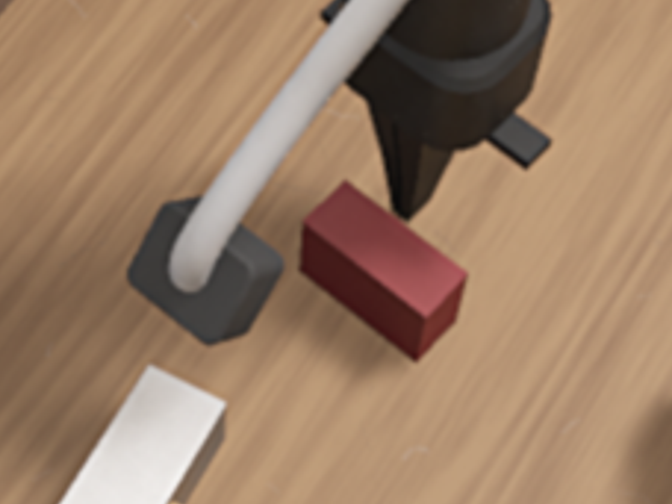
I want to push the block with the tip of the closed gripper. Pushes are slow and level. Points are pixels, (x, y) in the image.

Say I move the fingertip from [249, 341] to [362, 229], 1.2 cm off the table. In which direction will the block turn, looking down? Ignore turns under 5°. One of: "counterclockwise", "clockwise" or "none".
clockwise
